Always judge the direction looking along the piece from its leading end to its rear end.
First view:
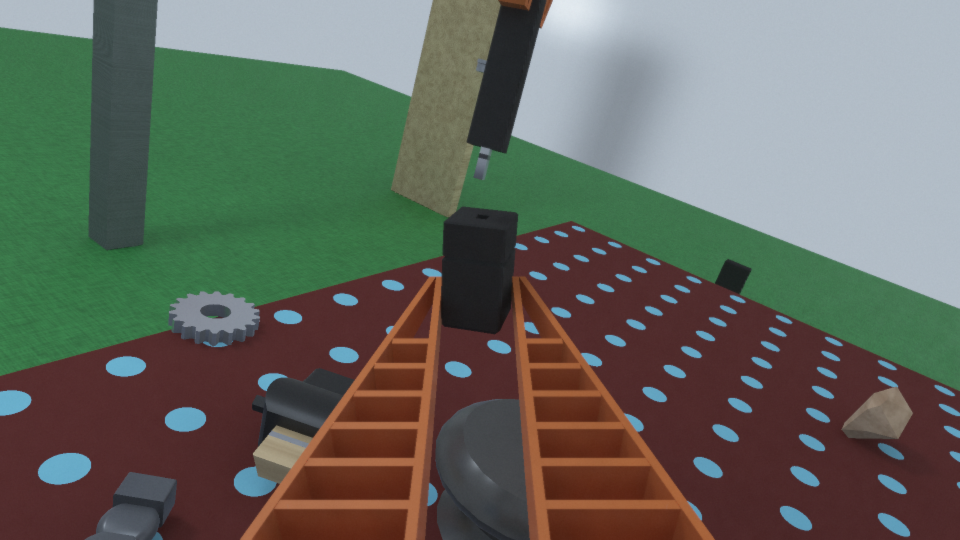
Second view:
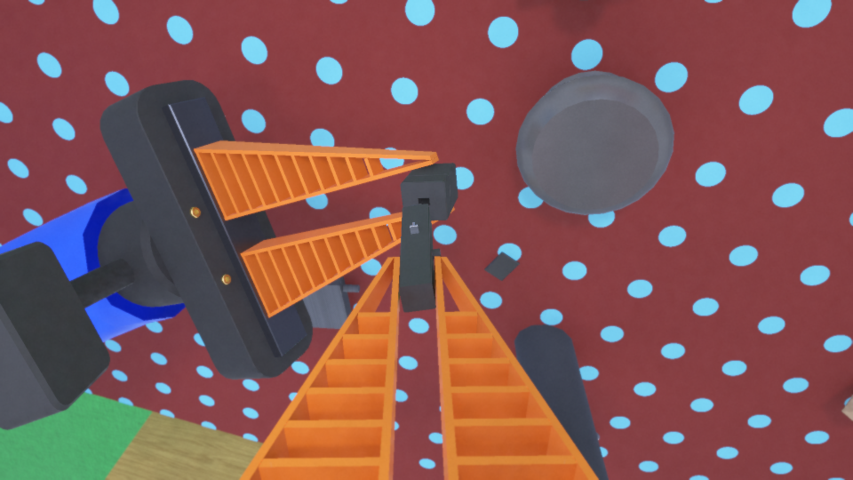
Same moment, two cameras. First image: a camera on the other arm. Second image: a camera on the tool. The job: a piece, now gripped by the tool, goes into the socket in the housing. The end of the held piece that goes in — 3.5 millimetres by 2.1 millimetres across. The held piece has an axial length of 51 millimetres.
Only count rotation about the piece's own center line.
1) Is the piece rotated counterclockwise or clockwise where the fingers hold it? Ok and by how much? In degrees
9 degrees clockwise

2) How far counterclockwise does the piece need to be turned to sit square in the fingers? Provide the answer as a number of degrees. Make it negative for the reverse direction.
9
